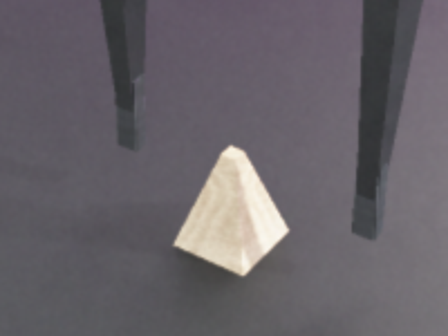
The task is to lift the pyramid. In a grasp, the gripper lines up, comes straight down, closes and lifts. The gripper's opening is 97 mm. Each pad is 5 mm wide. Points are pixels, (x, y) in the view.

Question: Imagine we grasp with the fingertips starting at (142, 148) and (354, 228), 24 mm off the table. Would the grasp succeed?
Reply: Yes.
